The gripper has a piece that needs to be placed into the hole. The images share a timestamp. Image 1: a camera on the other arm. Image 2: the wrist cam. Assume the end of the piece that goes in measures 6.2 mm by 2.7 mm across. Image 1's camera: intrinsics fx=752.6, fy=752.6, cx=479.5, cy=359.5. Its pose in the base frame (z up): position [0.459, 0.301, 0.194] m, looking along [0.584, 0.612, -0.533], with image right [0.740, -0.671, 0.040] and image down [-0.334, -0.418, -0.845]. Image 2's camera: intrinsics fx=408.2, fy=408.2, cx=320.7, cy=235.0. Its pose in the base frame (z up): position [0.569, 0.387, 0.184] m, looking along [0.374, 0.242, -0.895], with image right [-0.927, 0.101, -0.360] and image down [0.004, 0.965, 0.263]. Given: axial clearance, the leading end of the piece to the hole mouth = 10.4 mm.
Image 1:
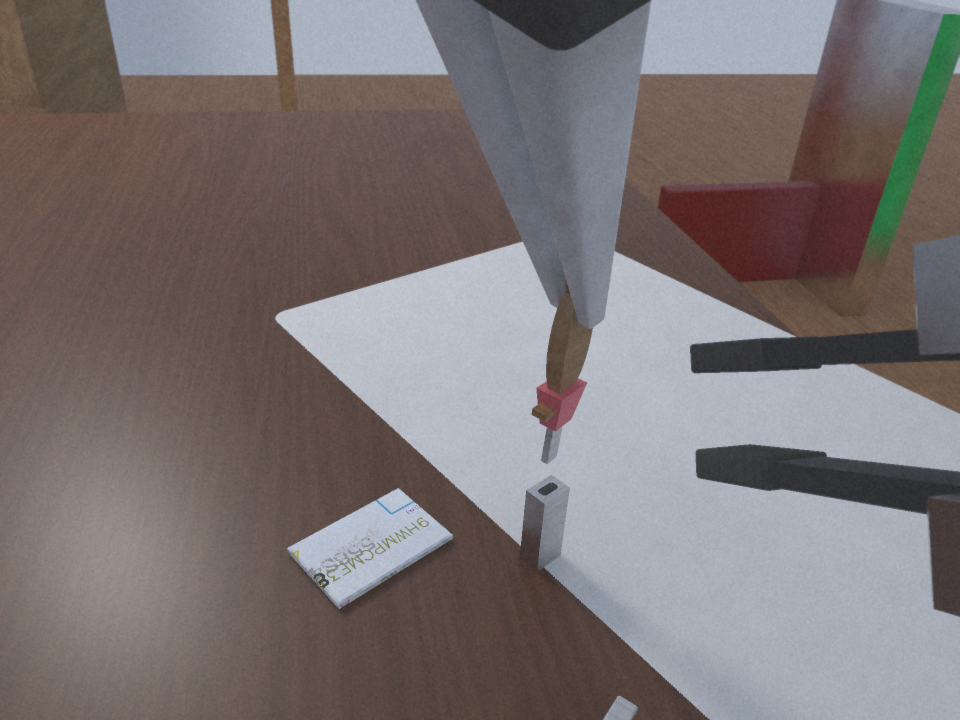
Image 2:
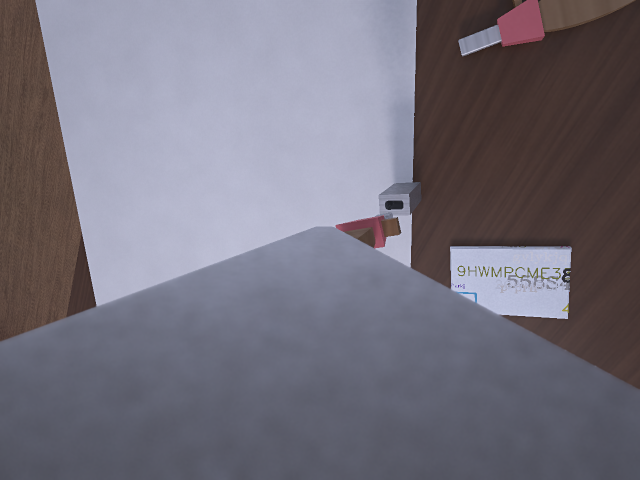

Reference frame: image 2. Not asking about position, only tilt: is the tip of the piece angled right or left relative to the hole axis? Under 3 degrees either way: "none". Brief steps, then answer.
Tip at (384, 216)
20 mm back along its center line: (367, 229)
If it were straight, that would be at (371, 230)
The difference has a component of 4.0 px left
At about 3.05 px/mm, that's 4.0 / 3.05 = 1.3 mm
Its rear end leans asin(1.3 / 20) = 4° that way, so its tip points right
=> right
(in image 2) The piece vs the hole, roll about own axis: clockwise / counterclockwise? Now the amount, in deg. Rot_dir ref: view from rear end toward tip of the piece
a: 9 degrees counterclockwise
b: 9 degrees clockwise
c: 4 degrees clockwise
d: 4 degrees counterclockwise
a
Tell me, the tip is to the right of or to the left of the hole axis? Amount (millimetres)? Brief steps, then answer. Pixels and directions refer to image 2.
Tip at (384, 216), hole at (394, 205)
Gap along the axis ≈ 10.4 mm
Pushed straight in, it lands at (390, 210)
Its miss has a component of 3.0 px left
Scale that way ≈ 2.59 px/mm
Offset = 3.0 / 2.59 = 1.2 mm
=> 1.2 mm left
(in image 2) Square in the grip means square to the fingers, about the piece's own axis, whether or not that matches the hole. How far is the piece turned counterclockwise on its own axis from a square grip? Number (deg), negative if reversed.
15
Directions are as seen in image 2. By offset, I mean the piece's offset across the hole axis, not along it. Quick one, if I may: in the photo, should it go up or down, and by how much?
Up, 2.4 mm
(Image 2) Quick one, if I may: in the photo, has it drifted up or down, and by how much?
Down, 2.4 mm
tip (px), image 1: (548, 458)
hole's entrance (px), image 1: (548, 488)
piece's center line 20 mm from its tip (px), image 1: (558, 406)
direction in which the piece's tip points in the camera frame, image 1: [-0.10, 0.86, 0.50]
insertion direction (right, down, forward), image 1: [-0.04, 0.84, 0.53]
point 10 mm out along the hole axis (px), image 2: (388, 210)
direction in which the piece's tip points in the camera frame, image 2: [0.42, -0.25, 0.87]
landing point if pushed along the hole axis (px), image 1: (546, 483)
